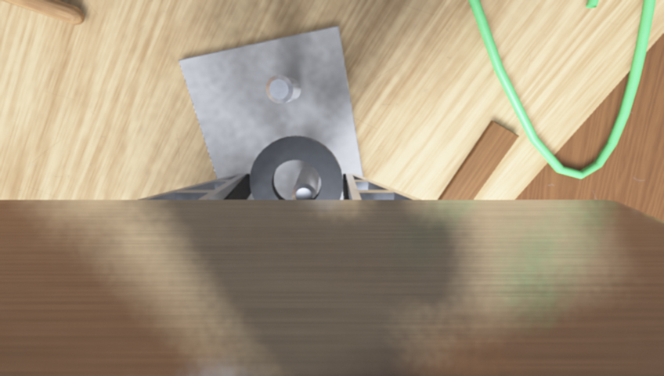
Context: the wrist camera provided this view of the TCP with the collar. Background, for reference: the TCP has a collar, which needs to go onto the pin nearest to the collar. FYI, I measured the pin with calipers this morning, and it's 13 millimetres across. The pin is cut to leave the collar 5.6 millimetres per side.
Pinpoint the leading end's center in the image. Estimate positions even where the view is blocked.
[297, 180]

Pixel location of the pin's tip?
[303, 196]

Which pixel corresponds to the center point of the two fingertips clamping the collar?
[296, 183]

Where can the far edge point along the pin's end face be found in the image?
[301, 203]

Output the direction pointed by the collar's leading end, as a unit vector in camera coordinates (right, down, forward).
[0.00, -0.31, 0.95]

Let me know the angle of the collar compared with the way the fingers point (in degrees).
1.4°

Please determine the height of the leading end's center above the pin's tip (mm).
1.8 mm

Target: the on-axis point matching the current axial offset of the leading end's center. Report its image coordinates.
[303, 197]

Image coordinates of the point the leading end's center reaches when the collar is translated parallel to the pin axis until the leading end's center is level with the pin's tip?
[298, 179]

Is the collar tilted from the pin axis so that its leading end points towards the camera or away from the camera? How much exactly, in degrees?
Away, 0.1°

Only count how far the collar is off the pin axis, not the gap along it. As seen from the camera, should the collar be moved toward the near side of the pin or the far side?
far

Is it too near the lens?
Yes
